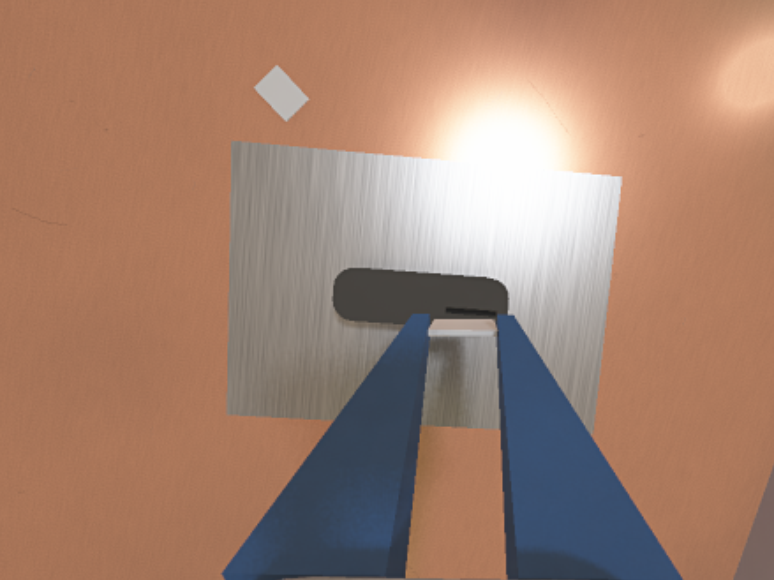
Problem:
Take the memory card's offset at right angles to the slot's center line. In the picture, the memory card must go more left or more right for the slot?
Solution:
More right

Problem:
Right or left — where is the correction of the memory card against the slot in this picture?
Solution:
Right

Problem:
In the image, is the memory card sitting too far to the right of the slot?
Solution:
No

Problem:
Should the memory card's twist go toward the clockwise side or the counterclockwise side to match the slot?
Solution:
clockwise

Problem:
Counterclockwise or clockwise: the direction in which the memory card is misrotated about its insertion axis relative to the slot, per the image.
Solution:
counterclockwise

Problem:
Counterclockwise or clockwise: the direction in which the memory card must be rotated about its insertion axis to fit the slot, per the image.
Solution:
clockwise

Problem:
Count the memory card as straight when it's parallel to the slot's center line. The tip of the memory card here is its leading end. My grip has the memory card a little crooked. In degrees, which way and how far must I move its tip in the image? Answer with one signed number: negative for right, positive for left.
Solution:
4°
